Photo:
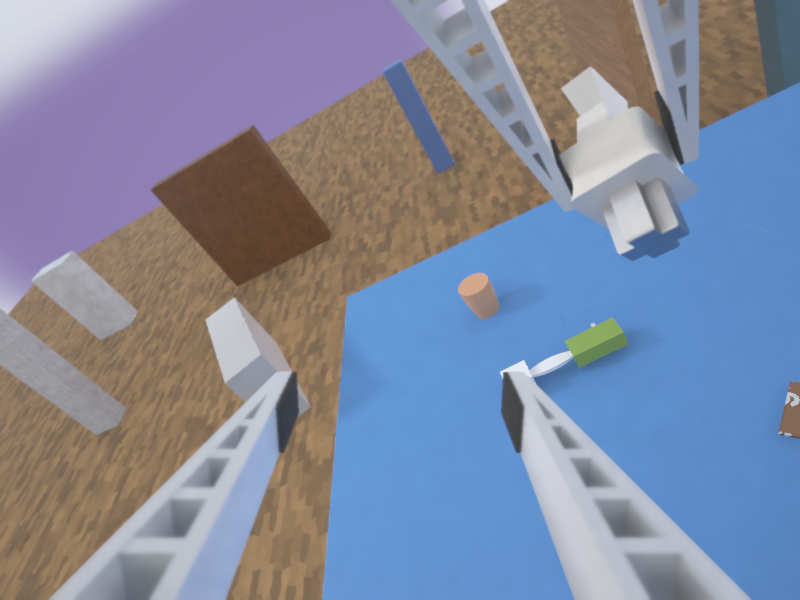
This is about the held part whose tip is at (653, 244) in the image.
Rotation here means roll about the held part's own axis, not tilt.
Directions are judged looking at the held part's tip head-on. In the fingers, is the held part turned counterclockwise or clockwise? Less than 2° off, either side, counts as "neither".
Counterclockwise

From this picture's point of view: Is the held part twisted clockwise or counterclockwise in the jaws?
Counterclockwise

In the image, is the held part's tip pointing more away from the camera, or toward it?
Toward

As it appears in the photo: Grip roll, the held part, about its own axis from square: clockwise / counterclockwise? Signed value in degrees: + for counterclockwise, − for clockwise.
16
